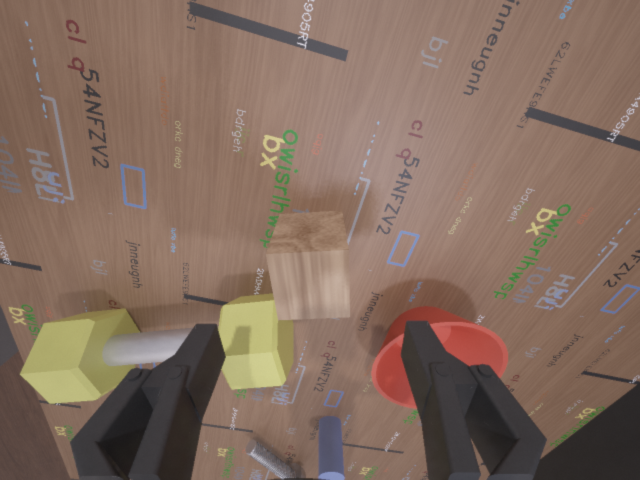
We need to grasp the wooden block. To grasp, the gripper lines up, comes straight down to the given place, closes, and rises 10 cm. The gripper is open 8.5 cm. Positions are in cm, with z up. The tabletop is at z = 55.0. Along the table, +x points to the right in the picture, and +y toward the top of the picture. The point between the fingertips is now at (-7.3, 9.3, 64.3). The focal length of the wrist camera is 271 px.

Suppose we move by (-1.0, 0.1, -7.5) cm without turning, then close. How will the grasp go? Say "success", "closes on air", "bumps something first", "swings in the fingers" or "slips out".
success
